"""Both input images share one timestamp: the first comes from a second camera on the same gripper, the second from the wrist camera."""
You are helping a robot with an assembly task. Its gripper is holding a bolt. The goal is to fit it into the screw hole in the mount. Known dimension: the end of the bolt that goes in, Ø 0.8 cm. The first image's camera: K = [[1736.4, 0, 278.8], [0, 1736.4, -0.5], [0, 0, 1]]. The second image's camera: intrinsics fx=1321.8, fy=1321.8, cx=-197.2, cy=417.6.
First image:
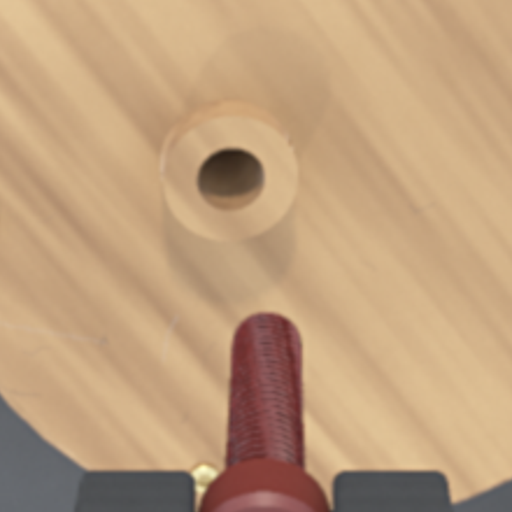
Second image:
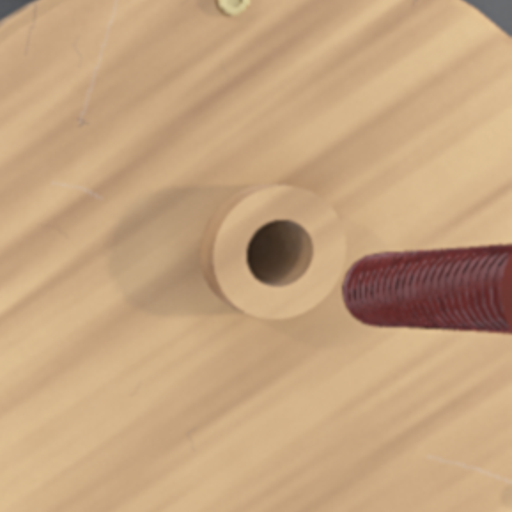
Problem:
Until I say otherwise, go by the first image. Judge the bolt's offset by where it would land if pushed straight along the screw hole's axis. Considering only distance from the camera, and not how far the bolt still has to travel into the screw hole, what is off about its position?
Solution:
It is too far from the camera
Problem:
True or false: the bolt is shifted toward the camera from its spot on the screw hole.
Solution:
False
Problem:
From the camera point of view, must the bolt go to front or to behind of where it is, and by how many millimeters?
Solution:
To front, 3.2 mm
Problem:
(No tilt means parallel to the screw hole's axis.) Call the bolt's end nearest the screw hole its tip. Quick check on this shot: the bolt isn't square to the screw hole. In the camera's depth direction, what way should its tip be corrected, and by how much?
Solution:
Toward the camera, 3.0°
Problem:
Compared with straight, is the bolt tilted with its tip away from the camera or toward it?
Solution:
It's tilted with its tip away from the camera.
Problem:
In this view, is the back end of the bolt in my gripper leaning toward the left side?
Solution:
Yes
